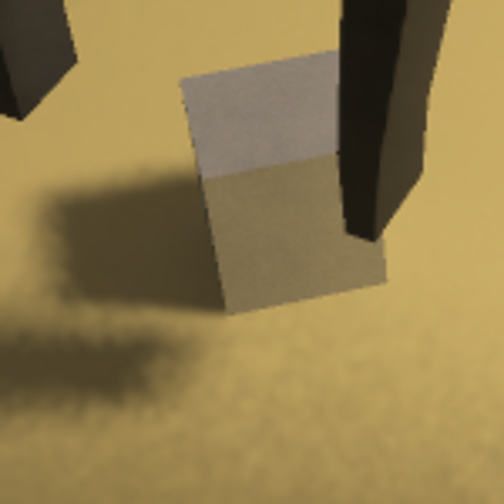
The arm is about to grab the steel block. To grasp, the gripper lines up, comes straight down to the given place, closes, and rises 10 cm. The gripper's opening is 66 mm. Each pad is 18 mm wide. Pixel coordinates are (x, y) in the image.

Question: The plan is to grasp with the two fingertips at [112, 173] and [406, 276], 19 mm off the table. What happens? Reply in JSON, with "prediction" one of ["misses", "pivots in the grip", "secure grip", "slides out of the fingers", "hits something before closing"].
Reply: {"prediction": "slides out of the fingers"}
